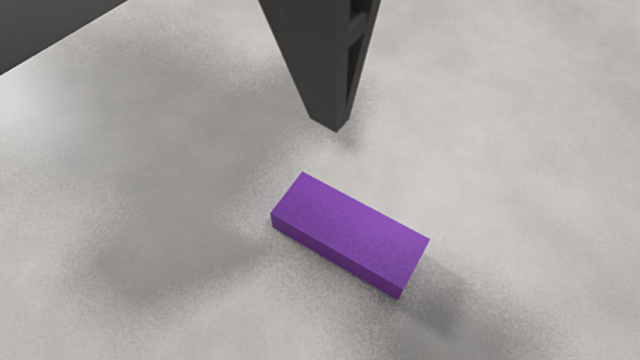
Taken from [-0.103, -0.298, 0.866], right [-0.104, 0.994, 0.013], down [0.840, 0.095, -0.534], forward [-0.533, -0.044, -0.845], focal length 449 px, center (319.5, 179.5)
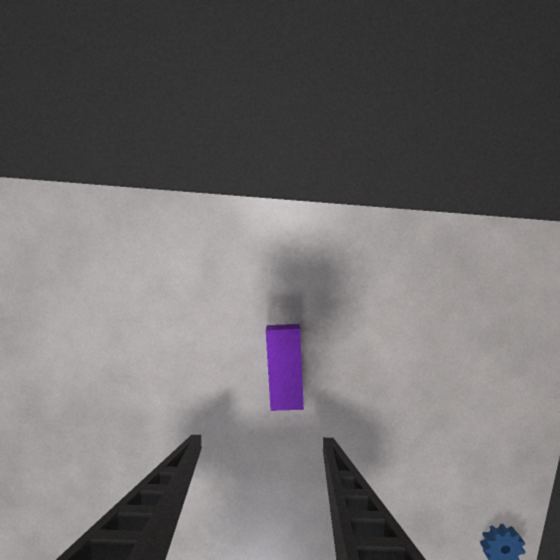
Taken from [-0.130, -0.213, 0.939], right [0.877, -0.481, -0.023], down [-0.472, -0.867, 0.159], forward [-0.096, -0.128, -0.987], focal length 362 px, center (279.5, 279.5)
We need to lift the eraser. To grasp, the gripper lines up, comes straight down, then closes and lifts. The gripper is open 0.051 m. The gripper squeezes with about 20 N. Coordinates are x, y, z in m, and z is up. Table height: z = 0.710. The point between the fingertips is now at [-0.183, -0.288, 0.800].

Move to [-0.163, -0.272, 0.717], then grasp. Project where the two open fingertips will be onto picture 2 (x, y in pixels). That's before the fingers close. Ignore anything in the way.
[246, 330] and [326, 331]

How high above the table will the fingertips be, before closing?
0.007 m

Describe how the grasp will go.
It's held firmly, and lifts cleanly.
